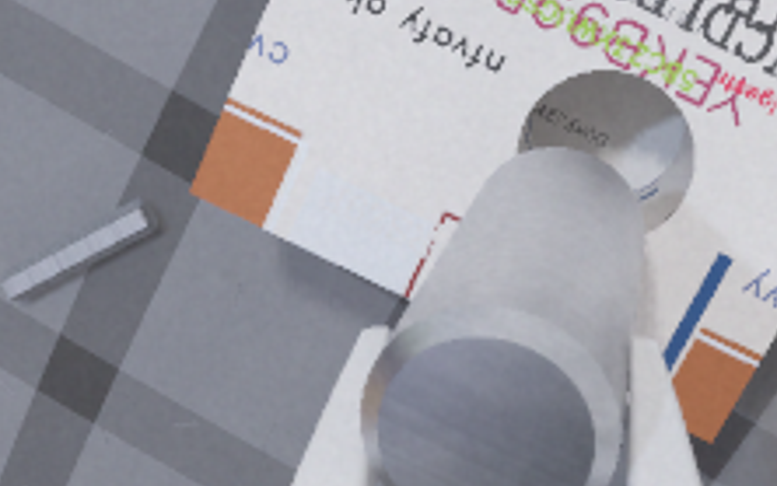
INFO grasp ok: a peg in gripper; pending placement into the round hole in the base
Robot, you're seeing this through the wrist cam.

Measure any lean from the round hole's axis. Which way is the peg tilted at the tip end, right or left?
Right
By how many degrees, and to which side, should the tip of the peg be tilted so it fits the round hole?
3° to the left
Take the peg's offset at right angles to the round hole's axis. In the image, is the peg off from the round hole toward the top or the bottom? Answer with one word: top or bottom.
bottom
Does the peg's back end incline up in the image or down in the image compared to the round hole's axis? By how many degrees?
Down, 1 deg
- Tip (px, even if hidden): [558, 229]
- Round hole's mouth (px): [605, 157]
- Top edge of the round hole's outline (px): [607, 69]
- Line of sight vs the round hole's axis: 12 deg
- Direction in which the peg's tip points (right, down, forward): [0.11, -0.35, 0.93]
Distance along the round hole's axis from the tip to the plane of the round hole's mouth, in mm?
Hard to tell from nearly end-on: about 9 to 28 mm. A side view would settle it.
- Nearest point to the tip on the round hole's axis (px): [605, 184]
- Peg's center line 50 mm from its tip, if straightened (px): [535, 370]
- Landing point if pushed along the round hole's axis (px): [563, 198]
